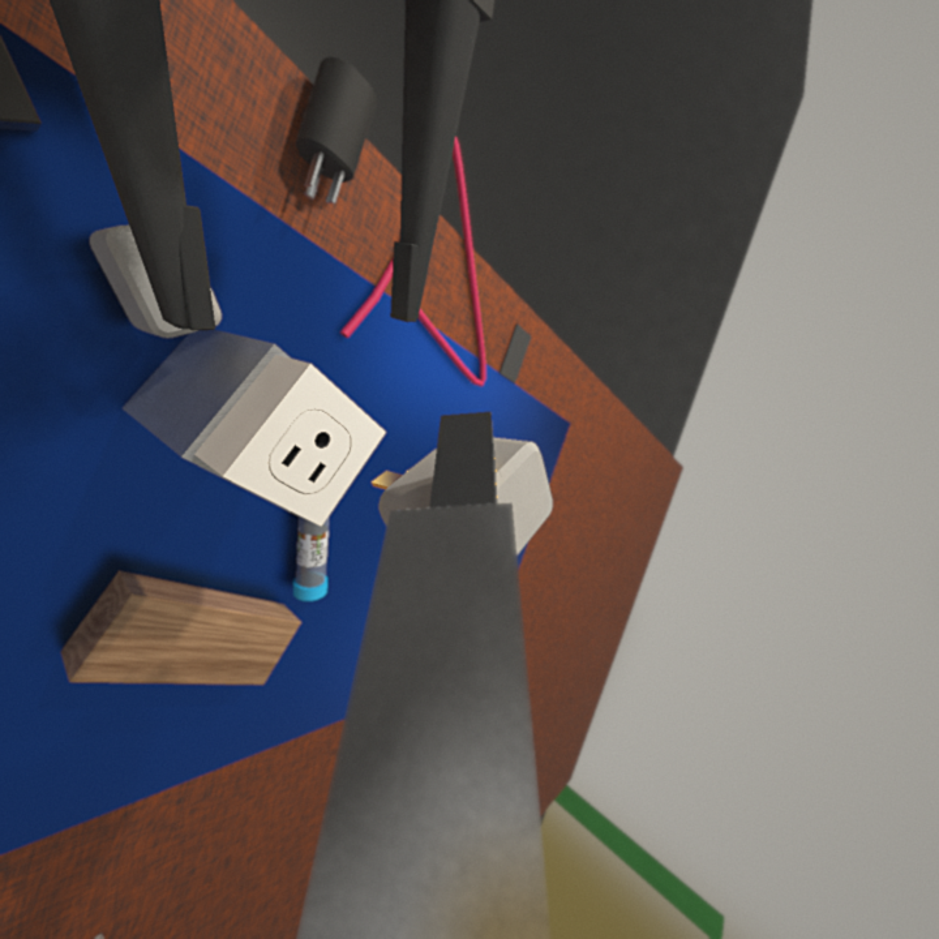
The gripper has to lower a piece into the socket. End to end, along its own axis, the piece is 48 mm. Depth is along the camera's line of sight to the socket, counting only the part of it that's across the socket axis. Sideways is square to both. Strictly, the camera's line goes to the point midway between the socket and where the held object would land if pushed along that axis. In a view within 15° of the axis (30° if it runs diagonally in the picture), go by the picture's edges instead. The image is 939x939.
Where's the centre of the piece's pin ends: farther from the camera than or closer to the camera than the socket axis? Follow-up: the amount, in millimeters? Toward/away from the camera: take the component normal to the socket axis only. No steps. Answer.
8.5 mm farther
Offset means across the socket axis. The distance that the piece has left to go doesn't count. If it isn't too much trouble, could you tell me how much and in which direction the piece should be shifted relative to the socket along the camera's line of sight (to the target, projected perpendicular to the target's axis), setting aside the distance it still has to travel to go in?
8.5 mm toward the camera
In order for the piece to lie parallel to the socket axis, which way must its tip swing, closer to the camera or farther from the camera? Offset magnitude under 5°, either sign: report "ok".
Closer
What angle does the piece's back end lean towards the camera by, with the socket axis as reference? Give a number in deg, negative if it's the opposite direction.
7
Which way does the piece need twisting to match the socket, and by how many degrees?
Counterclockwise, 26°
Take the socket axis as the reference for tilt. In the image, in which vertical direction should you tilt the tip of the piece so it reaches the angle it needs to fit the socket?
Up
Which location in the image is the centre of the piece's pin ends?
[398, 484]
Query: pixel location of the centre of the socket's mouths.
[313, 453]
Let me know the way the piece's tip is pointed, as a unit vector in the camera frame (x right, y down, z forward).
[-0.75, -0.13, 0.65]
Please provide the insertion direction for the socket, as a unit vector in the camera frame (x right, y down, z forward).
[-0.76, -0.28, 0.59]
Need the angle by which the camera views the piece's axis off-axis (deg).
39
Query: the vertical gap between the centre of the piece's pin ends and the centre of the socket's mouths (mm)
38.0
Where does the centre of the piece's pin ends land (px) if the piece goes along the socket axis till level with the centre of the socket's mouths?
[335, 453]
